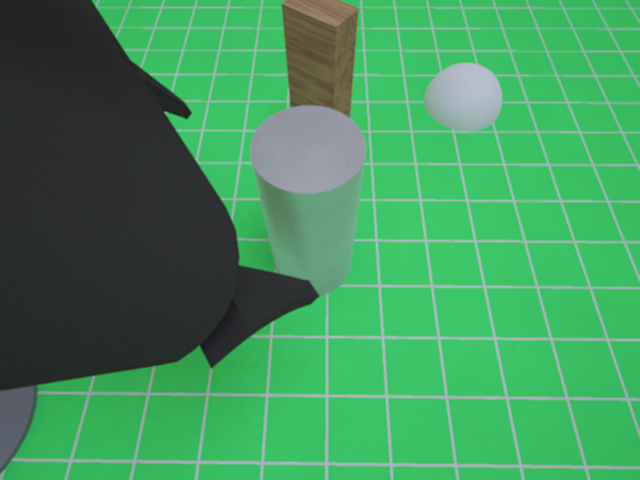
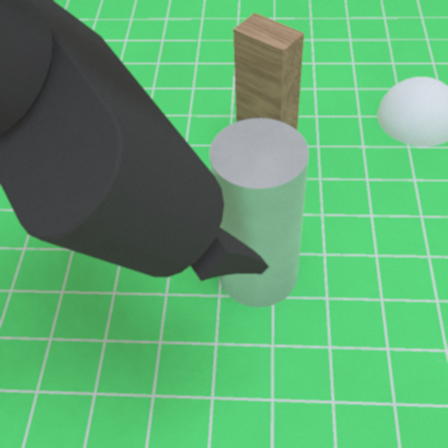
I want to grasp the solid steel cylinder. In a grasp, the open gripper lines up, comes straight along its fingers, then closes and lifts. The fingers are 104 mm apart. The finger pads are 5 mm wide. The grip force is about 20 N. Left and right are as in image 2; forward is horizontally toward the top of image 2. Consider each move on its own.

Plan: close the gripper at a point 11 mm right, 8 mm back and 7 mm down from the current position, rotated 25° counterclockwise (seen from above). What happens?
The fingers miss it, and close on air.

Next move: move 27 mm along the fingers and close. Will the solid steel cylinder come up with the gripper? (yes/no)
no

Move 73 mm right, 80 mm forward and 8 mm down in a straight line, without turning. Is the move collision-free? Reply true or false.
false

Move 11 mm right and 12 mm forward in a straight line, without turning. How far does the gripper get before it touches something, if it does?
All the way

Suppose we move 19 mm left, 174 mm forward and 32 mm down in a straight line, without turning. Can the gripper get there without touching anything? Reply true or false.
false

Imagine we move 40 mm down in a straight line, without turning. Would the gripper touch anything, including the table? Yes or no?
No
